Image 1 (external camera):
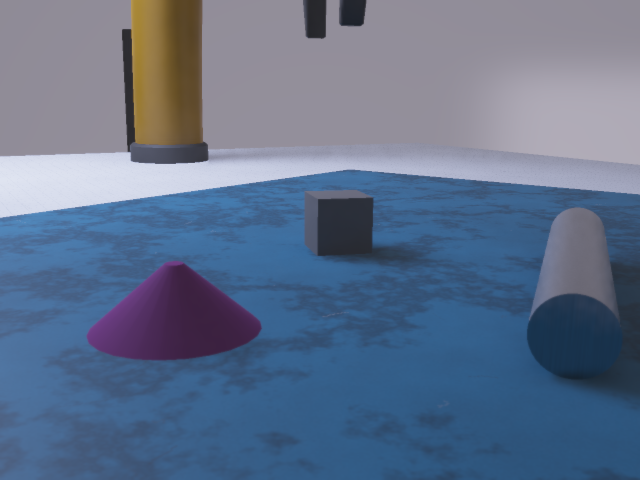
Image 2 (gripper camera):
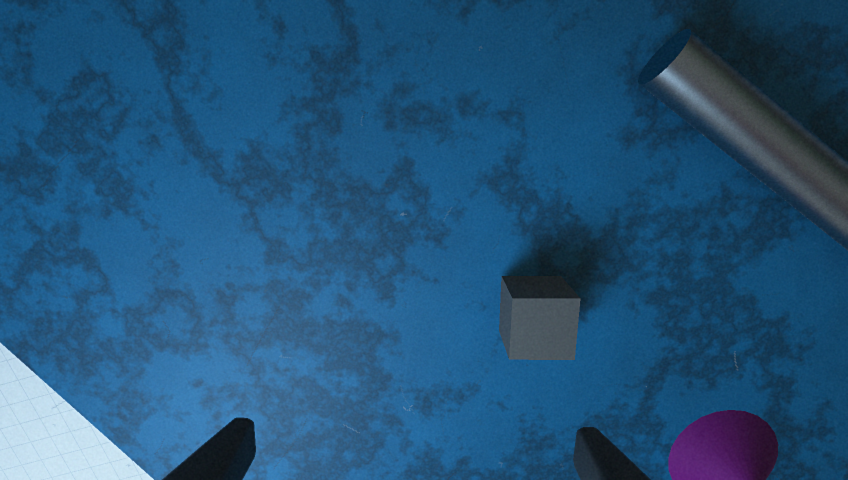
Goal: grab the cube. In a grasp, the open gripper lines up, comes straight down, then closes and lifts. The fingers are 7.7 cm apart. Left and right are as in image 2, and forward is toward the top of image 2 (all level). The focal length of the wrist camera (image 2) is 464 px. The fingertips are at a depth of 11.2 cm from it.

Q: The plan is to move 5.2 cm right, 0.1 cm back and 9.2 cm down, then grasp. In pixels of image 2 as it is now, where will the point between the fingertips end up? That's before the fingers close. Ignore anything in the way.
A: [538, 300]

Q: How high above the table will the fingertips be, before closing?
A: 1.8 cm

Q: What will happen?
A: It's held firmly, and lifts cleanly.

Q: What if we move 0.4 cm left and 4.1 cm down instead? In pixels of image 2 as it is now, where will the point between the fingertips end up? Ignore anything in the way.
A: [404, 357]

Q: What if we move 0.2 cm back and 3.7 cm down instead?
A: [417, 370]
